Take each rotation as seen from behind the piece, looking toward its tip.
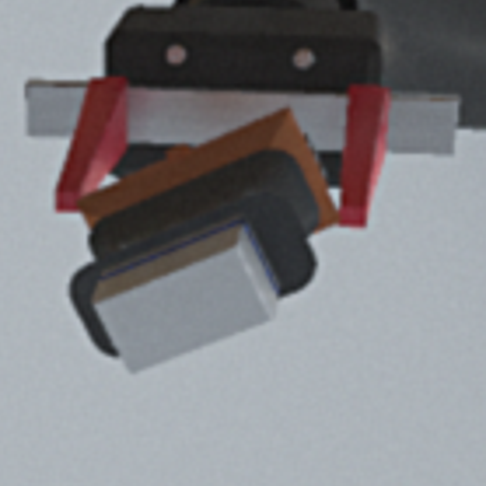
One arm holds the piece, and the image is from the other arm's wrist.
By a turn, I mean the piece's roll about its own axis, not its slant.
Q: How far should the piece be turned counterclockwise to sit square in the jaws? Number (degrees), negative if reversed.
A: 27
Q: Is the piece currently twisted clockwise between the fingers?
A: yes
